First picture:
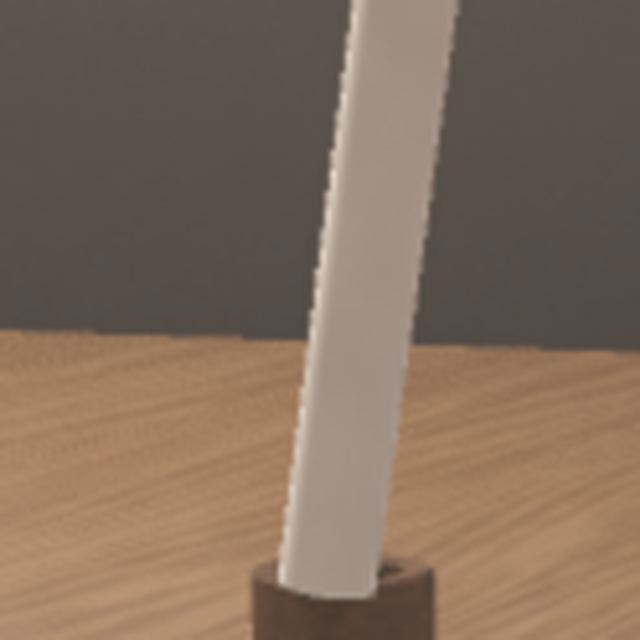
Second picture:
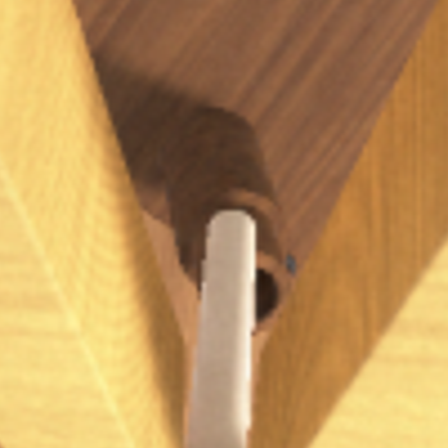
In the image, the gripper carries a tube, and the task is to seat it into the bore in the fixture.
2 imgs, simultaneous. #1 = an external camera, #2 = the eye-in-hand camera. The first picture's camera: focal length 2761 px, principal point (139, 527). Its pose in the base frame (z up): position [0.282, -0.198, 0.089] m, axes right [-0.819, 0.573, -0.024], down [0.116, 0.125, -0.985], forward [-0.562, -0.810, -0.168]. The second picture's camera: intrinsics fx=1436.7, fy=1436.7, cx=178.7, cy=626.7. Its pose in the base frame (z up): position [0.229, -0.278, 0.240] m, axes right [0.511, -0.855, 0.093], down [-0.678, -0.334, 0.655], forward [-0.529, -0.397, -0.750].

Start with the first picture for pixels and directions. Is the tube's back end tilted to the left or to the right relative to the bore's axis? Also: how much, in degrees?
8° right

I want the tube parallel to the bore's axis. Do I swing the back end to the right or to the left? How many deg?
8° left

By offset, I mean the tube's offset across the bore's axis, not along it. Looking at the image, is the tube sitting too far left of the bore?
Yes

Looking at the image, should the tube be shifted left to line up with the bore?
No

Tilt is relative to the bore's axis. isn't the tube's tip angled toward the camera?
no

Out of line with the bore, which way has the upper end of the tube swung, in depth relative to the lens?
Toward the lens

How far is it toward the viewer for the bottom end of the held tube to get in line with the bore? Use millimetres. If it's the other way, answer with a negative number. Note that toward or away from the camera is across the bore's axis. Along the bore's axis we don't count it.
-11

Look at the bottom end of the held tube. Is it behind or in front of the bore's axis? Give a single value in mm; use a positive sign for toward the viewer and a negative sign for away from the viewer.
+11
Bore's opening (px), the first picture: (343, 566)
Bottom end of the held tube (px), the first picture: (326, 585)
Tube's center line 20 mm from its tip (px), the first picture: (364, 303)
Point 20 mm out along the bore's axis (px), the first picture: (340, 294)
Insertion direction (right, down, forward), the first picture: [0.02, 0.99, 0.17]
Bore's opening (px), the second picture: (247, 296)
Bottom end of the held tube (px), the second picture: (232, 232)
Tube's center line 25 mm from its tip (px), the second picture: (225, 319)
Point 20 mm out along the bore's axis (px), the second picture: (266, 367)
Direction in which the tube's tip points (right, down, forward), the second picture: [0.06, -0.65, 0.76]
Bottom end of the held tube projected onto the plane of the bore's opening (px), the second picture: (231, 230)
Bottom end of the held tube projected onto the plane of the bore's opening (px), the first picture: (326, 594)
